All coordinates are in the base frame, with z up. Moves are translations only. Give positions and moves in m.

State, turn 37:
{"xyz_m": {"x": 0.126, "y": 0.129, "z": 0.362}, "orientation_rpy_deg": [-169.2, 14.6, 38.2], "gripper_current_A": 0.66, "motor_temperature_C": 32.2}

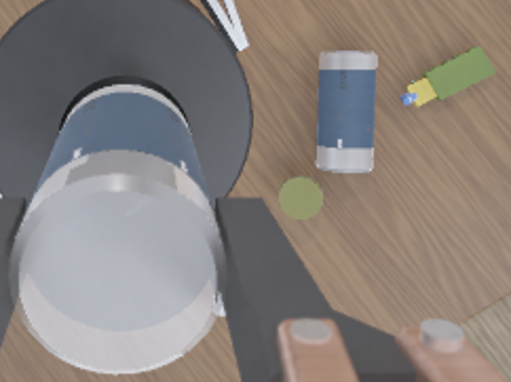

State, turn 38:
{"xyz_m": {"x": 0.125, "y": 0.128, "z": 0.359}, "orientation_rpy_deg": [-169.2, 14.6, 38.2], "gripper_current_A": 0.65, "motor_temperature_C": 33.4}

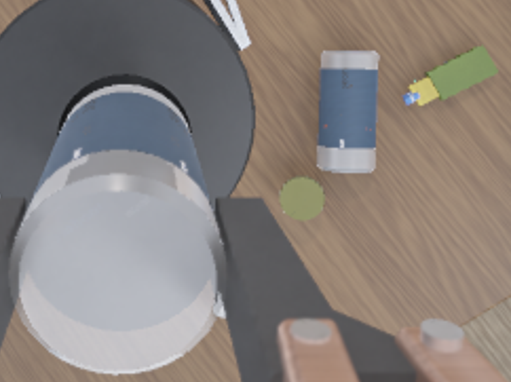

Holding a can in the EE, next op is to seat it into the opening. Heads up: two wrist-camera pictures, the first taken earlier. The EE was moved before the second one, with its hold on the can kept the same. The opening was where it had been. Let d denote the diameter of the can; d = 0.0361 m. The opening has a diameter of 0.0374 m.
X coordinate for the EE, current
0.125
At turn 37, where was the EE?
{"x": 0.126, "y": 0.129, "z": 0.362}
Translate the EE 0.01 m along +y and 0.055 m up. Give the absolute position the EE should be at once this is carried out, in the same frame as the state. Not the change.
{"x": 0.125, "y": 0.138, "z": 0.414}
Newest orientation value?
[-169.2, 14.6, 38.2]
